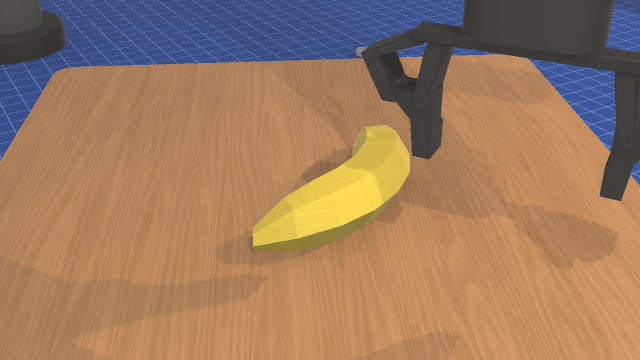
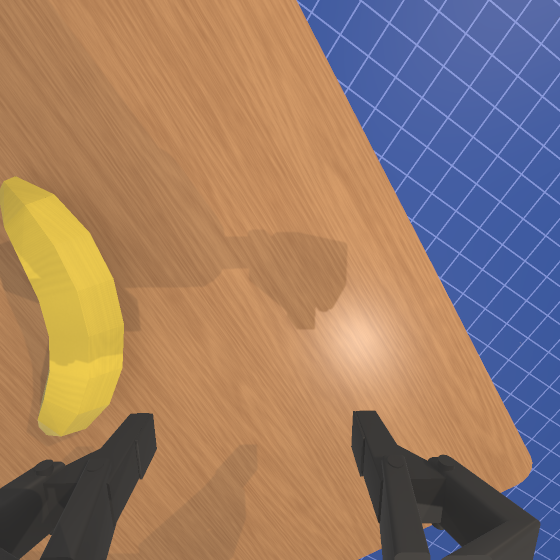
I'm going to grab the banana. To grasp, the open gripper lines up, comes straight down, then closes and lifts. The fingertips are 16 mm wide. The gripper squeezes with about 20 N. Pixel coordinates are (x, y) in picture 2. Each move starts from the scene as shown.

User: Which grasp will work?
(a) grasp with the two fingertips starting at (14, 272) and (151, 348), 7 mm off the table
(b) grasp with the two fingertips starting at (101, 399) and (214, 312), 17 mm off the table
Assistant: (a)
